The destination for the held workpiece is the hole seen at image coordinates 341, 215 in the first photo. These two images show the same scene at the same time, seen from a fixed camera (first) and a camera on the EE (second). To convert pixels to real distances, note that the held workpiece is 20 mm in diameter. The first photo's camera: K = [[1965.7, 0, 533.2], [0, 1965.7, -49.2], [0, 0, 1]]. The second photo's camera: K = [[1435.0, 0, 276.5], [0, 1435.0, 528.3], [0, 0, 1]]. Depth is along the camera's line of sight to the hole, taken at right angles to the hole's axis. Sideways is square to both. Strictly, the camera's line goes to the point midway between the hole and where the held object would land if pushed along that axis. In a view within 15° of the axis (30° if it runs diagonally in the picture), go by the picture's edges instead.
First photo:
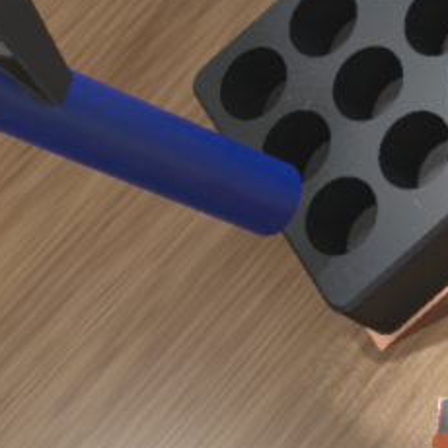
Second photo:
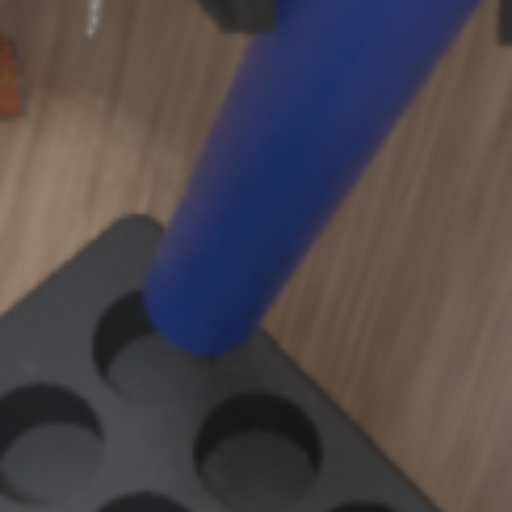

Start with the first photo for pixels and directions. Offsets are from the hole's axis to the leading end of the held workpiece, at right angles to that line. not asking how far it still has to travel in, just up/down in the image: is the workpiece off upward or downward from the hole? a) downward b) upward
a

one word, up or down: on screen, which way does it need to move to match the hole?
up

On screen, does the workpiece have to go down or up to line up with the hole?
Up

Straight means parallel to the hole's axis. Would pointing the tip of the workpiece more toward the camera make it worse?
Yes

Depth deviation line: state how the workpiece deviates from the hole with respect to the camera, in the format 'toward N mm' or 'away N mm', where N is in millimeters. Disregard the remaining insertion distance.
away 8 mm
